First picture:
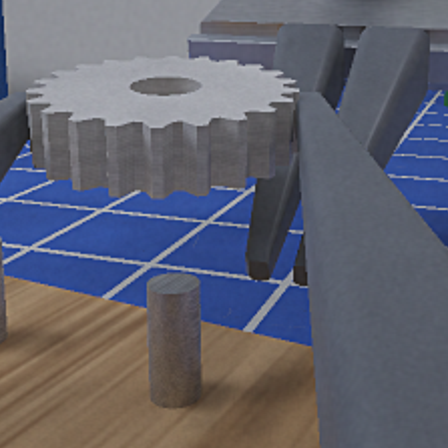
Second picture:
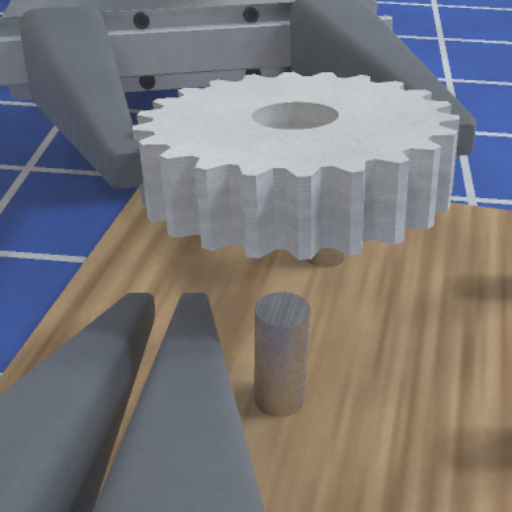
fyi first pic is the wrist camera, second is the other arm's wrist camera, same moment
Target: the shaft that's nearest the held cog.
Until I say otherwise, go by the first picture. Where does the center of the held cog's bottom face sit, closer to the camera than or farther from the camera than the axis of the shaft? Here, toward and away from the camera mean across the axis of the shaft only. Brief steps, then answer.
The first picture: lower end at [167, 146], shaft at [173, 283]
The second picture: lower end at [296, 187], shaft at [282, 308]
Let g be the gap along the axis, d the offset away from the first picture's camera, and s the offset to the right in the first picture
s ≈ -0.6 mm
In the first picture it looks 29.5 mm out along the axis: 0.92 g + 0.39 d = 29.5
In the second picture it looks 22.8 mm out along the axis: 0.78 g - 0.57 d - 0.25 s = 22.8
Solving: g = 31.0 mm, d = 2.6 mm
Final answer: farther

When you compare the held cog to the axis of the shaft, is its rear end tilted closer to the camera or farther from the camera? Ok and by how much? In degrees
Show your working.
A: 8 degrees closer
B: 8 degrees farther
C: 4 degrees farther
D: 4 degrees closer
If it were straight, the held cog would be seen about 78° from end-on
It's seen about 70° from end-on
Its rear end leans 78 - 70 = 8° closer to the camera, so its lower end points farther from the camera
Final answer: A

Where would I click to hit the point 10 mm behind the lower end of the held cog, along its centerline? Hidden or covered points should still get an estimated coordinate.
[166, 102]

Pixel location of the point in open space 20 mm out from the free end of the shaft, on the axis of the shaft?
[171, 196]

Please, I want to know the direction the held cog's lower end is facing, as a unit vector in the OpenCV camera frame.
[-0.02, 0.96, 0.29]

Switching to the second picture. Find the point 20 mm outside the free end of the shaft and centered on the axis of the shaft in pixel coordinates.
[285, 230]

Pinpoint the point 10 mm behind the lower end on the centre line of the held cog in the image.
[295, 135]

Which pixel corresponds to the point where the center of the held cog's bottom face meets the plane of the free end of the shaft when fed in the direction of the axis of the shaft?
[290, 315]

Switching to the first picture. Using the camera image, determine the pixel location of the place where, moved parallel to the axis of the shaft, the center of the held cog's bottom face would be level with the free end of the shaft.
[170, 278]

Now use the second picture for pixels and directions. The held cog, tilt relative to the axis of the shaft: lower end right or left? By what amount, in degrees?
right, 3 degrees

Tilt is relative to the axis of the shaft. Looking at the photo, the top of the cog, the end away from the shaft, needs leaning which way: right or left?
right

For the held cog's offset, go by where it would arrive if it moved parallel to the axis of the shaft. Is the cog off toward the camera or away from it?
toward

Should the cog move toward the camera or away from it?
away
